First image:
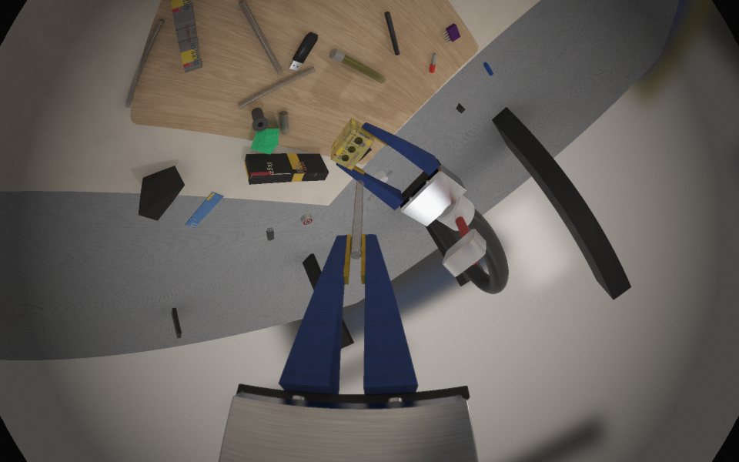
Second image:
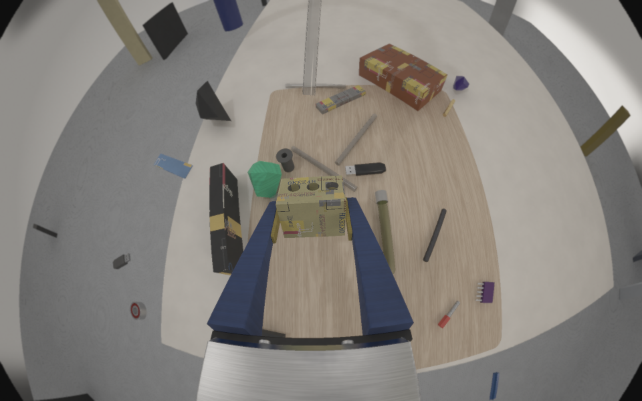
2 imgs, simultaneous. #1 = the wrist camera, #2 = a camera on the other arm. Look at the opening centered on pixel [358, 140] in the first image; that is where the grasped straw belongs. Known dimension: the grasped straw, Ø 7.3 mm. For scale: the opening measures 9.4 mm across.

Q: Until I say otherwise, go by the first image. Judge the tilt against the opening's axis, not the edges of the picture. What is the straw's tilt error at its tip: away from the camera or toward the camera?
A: The tip is off by 13° away from the camera.
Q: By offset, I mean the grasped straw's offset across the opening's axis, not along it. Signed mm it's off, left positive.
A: 4.7 mm
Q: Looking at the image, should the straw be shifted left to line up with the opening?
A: No
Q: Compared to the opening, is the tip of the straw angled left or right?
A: Right.
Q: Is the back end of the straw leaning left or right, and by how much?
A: Left, 4°
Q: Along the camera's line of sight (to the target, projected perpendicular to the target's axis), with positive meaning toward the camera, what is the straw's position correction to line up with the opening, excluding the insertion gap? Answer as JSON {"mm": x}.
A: {"mm": 10.7}
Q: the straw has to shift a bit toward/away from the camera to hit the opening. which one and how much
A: toward, 10.7 mm
